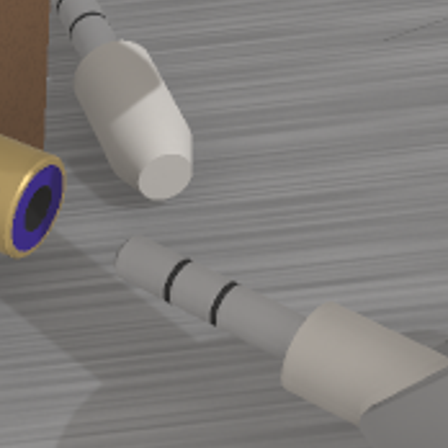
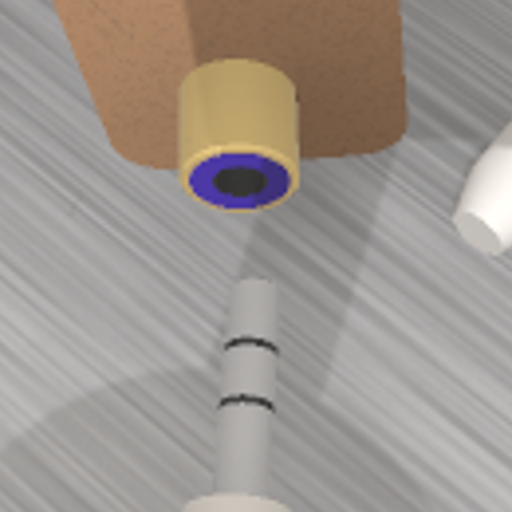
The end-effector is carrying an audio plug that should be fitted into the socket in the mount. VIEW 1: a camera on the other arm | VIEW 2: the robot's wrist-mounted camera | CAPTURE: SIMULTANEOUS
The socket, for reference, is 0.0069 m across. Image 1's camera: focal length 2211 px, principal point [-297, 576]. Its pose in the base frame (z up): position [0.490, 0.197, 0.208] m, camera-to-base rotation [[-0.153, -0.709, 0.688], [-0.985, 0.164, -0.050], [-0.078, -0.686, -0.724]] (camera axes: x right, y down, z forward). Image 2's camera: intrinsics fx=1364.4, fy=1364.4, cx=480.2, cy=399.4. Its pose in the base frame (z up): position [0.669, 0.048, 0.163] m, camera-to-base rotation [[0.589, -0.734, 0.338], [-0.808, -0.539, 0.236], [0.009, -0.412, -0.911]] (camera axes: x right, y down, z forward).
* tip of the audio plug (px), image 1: [124, 253]
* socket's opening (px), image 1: [37, 208]
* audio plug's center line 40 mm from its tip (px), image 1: [377, 379]
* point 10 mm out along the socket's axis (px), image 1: [99, 233]
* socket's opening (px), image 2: [240, 181]
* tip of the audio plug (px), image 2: [256, 284]
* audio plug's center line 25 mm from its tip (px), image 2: [241, 472]
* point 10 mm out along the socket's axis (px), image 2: [242, 250]
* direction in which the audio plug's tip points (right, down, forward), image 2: [0.00, -0.91, 0.41]
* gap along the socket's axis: 13.3 mm
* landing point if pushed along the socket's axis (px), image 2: [253, 193]
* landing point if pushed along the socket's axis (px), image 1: [42, 220]
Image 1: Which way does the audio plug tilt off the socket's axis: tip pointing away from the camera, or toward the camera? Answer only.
away
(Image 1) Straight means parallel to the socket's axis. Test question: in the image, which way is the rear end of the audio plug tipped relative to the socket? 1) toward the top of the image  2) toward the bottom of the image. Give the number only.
2
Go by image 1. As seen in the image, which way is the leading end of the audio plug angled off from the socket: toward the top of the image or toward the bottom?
top
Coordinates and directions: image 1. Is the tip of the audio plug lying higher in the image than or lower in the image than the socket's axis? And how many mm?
lower, 1.2 mm
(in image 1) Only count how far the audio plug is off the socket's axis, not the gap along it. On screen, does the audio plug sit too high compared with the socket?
No
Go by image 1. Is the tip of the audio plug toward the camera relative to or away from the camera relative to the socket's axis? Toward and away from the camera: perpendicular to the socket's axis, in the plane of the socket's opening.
away
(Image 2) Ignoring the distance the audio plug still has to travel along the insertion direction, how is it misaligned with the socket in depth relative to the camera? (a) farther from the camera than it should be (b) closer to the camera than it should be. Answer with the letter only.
a
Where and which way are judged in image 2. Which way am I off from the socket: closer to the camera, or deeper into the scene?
Deeper into the scene.
